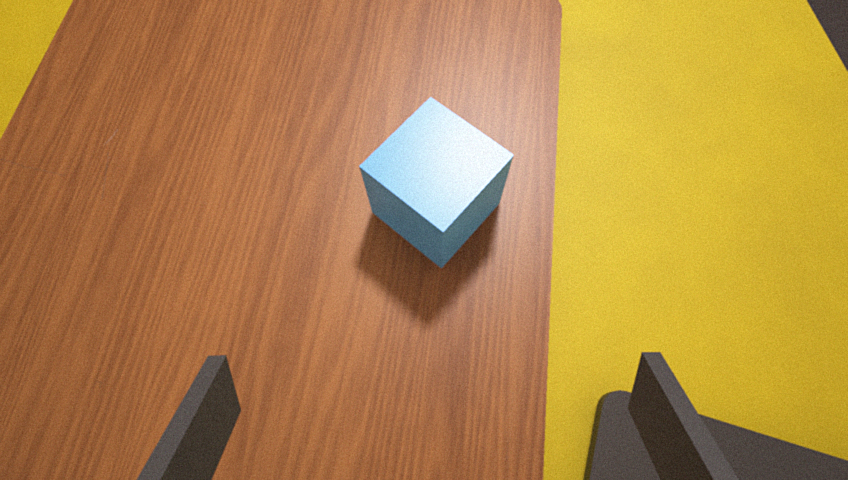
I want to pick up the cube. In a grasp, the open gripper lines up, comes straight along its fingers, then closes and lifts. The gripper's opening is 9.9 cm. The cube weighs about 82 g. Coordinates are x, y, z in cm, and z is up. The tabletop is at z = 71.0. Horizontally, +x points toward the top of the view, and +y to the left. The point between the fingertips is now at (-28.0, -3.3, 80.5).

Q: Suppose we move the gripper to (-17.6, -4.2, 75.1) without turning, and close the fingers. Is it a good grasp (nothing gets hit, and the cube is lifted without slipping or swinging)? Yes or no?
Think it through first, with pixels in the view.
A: Open fingertips: (336, 142) and (568, 139)
Their height above the table: 4.1 cm
Way in: clear.
The fingers overlap it by 1.8 cm from their tips.
Width at the pads: 6.3 cm
Once gripped, the pads press on it head-on.
Weight: about 82 g
Center of mass: (436, 186)
The pads can hold that.
Answer: Yes
